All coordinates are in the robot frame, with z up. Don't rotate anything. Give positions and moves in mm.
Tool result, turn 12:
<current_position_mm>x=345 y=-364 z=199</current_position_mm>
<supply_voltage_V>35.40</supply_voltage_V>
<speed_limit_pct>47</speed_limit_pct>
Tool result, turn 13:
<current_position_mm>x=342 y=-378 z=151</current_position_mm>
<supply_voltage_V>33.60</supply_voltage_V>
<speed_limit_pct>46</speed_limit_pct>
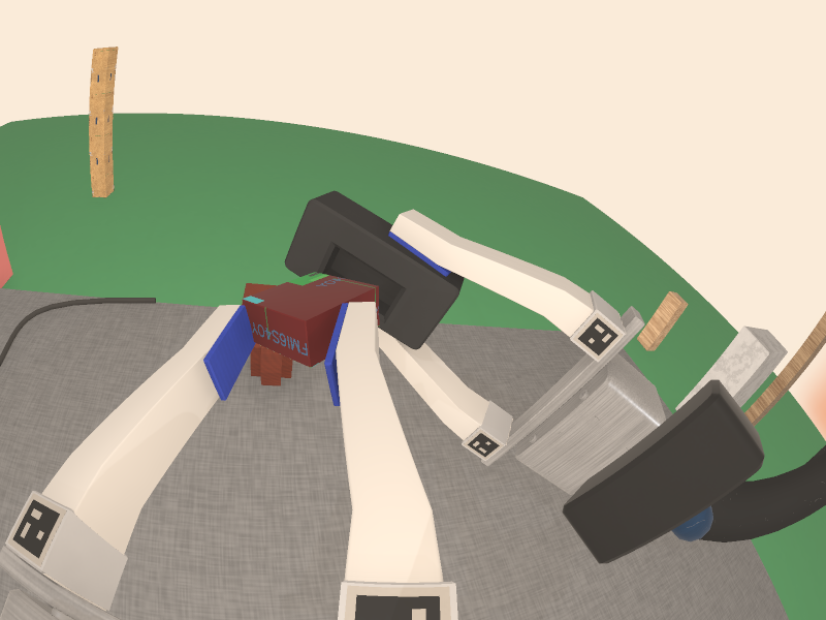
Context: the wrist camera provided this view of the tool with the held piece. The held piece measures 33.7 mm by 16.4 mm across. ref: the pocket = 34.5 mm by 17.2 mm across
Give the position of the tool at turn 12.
x=345 y=-364 z=199
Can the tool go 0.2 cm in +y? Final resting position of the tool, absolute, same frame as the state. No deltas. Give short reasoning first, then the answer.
Now at x=342 y=-378 z=151
Move by x=0 y=2 z=0
x: 342 + 0 = 342
y: -378 + 2 = -376
z: 151 + 0 = 151
Final answer: x=342 y=-376 z=151
